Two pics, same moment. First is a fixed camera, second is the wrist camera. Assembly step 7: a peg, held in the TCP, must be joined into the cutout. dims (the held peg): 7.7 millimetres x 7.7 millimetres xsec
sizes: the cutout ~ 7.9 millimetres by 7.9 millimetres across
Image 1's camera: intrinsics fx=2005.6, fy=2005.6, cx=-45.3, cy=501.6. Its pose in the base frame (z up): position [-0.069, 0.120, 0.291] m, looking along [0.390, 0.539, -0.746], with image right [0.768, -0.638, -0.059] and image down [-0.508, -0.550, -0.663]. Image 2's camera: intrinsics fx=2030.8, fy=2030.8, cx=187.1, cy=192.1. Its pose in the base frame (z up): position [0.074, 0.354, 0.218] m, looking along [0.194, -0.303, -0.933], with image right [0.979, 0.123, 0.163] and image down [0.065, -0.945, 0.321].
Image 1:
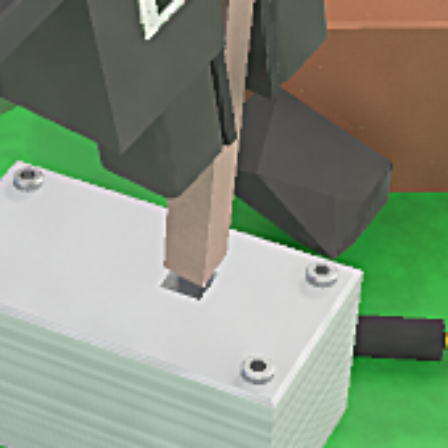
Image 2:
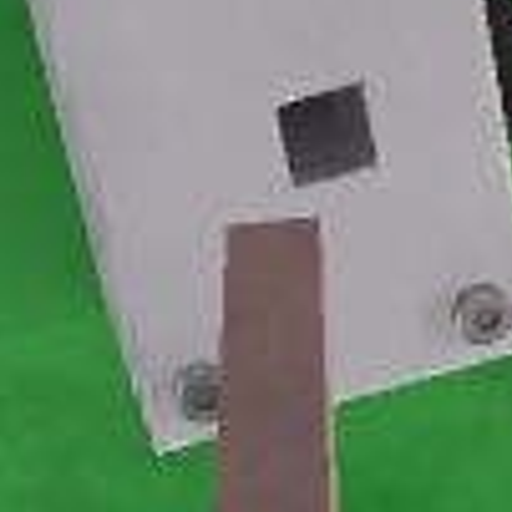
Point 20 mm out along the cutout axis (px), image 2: (385, 211)
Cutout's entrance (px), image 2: (327, 136)
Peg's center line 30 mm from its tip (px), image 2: (277, 483)
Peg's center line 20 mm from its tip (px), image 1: (200, 191)

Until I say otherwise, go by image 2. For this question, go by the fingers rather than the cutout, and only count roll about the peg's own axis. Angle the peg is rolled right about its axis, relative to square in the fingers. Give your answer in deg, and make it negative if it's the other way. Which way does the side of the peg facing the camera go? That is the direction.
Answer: -6.2
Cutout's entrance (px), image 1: (188, 278)
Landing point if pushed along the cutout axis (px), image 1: (193, 315)
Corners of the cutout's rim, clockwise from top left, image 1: (178, 258), (219, 271), (199, 298), (158, 285)

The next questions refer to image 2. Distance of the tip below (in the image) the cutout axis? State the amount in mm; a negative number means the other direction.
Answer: +7

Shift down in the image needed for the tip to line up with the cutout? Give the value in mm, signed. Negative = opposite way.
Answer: -7
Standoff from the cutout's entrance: 13 mm
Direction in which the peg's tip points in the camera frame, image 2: [0.04, -0.49, 0.87]
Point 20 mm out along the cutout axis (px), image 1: (192, 189)

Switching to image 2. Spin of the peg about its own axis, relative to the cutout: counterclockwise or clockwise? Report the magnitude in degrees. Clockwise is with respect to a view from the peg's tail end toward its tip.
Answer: Clockwise, 4.7°

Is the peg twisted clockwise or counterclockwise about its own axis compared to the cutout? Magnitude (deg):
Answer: Clockwise, 4.7°

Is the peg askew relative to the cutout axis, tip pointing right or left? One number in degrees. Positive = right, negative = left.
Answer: +11.5

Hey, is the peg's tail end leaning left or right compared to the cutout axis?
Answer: Left
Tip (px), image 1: (195, 260)
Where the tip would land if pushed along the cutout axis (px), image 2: (248, 210)
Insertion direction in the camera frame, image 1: [0.06, 0.66, 0.75]
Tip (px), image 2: (277, 260)

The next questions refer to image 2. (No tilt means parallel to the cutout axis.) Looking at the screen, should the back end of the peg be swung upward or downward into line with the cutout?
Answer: upward

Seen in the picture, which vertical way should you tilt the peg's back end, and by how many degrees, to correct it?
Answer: Up, 10.3°
